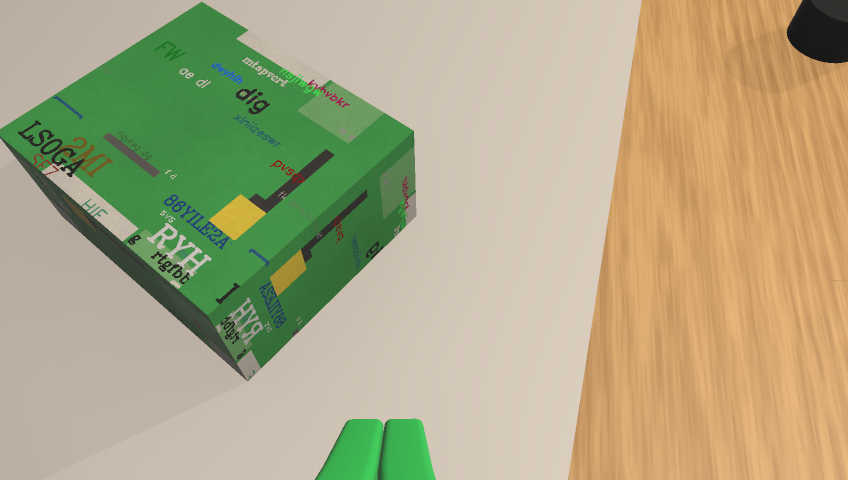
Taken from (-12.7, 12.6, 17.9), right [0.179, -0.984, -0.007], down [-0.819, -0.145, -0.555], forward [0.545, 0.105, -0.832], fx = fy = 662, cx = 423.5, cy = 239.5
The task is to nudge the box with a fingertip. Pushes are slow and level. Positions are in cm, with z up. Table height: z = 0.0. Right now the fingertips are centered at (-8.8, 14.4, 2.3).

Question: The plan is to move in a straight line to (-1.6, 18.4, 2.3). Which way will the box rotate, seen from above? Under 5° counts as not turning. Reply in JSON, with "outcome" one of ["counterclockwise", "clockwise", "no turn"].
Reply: {"outcome": "counterclockwise"}
